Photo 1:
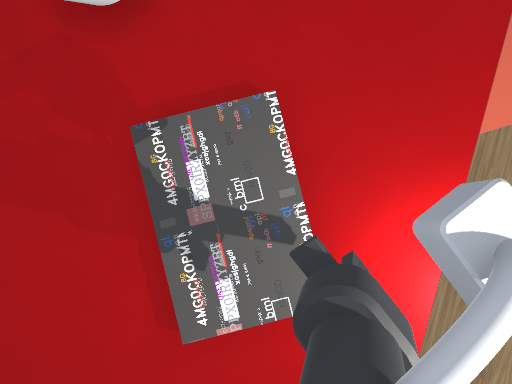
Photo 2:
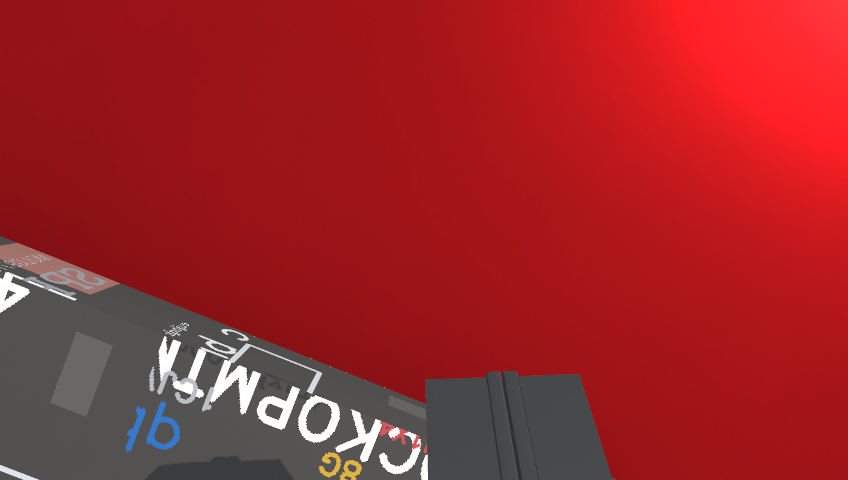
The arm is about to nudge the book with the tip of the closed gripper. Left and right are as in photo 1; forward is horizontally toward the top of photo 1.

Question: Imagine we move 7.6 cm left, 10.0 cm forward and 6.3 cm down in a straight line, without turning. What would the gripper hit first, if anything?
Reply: The book
